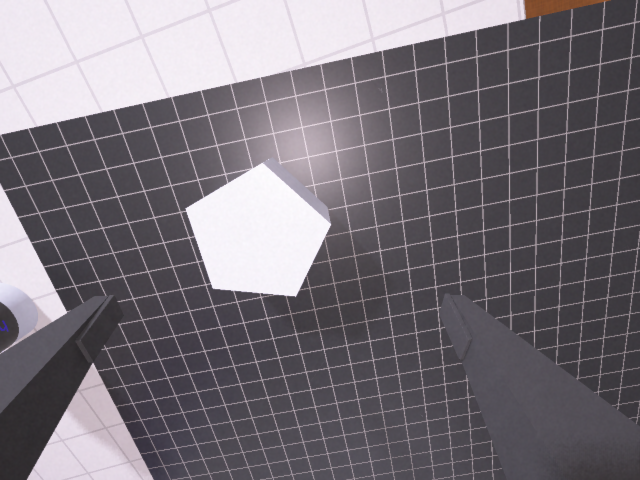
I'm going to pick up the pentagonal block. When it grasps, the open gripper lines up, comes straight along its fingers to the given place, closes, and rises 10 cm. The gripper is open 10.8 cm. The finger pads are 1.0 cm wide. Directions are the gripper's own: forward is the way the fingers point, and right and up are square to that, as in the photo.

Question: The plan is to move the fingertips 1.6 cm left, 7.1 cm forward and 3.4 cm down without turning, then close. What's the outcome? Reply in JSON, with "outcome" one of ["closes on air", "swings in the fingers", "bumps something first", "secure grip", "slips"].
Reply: {"outcome": "secure grip"}

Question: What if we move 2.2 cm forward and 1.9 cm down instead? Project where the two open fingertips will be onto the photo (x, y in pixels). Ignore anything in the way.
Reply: (160, 298) and (414, 297)

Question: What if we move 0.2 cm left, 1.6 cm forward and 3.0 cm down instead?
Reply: (158, 330) and (410, 328)
